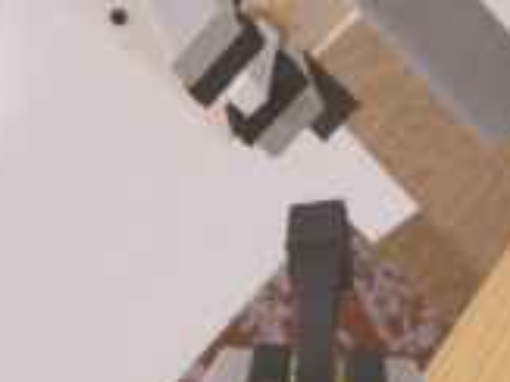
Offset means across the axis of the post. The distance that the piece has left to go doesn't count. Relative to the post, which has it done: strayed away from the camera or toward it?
away
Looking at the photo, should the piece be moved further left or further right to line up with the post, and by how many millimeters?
Further left, 18 mm
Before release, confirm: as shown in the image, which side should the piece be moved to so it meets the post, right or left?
Left
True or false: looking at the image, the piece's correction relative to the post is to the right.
False
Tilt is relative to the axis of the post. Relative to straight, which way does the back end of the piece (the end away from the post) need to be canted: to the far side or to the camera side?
Far side
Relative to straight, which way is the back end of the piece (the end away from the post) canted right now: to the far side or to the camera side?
Camera side
